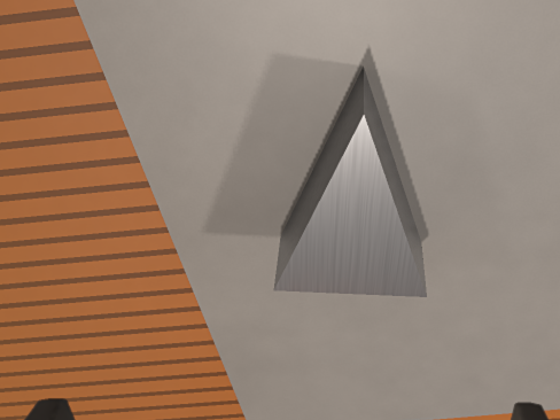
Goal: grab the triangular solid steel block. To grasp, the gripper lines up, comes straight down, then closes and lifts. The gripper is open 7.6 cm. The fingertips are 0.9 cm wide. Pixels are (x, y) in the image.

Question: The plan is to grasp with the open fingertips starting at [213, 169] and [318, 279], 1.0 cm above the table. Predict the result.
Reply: It slips out of the fingers as they lift.
